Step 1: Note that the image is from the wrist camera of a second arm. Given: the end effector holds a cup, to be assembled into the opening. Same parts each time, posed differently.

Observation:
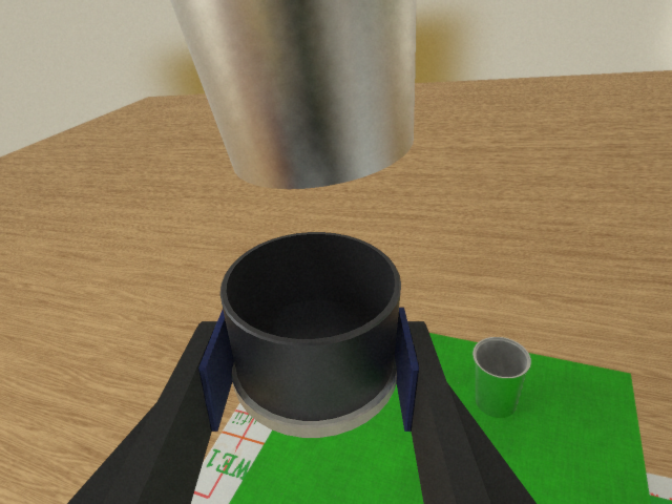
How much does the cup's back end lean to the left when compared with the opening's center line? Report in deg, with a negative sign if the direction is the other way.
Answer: +8

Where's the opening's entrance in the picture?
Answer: (311, 278)

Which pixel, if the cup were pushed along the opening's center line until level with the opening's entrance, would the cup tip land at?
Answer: (326, 270)

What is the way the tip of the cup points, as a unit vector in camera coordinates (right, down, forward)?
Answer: [0.15, 0.81, 0.57]

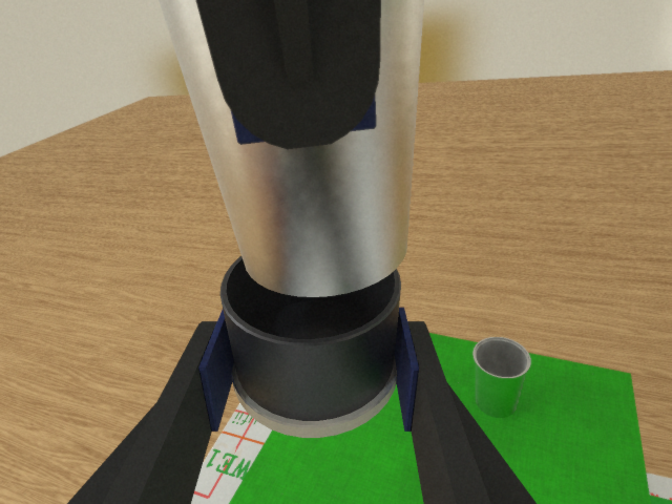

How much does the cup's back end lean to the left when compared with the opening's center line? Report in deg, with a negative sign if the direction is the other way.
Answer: +4

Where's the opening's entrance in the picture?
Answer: (311, 278)

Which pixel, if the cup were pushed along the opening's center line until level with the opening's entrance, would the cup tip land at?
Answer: (326, 279)

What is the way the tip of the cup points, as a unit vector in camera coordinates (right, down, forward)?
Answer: [0.09, 0.84, 0.53]

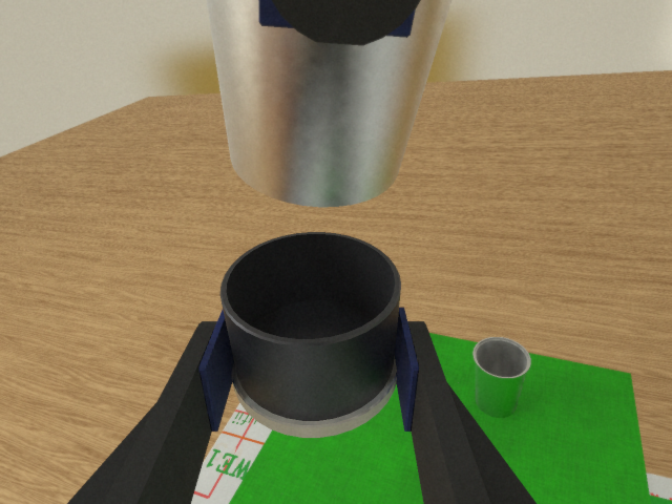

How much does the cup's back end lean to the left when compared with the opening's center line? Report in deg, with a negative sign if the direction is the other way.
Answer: -6

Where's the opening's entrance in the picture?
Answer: (311, 278)

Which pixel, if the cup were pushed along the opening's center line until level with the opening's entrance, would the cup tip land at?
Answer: (320, 257)

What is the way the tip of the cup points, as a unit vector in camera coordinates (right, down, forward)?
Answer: [-0.10, 0.72, 0.69]

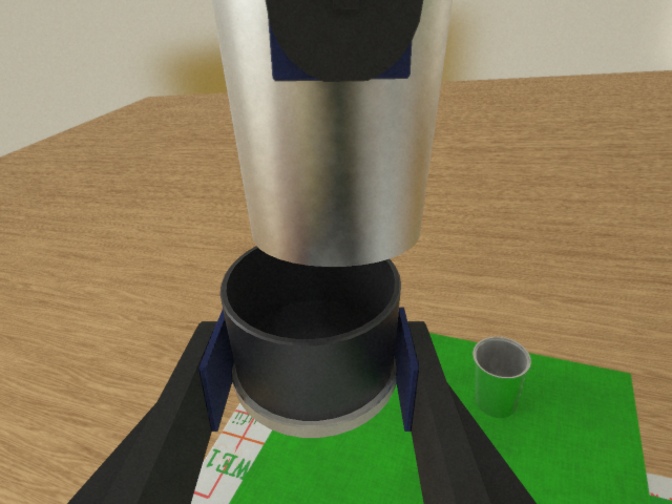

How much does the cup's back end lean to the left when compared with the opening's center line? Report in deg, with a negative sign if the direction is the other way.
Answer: 0

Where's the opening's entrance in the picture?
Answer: (311, 278)

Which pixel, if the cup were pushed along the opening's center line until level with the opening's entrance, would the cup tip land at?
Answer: (336, 277)

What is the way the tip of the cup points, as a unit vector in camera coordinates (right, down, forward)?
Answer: [0.01, 0.91, 0.42]

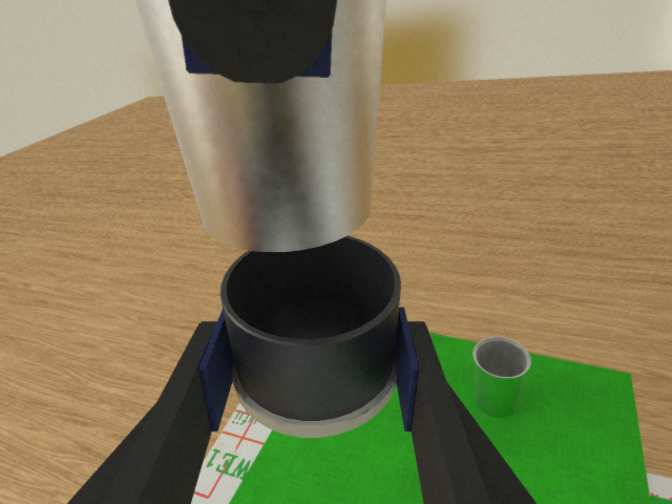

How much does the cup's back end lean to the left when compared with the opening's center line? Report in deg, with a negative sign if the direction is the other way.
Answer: +1

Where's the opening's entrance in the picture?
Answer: (311, 278)

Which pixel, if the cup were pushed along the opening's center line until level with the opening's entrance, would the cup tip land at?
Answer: (293, 271)

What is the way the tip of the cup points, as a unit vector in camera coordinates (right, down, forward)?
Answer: [0.04, 0.84, 0.54]
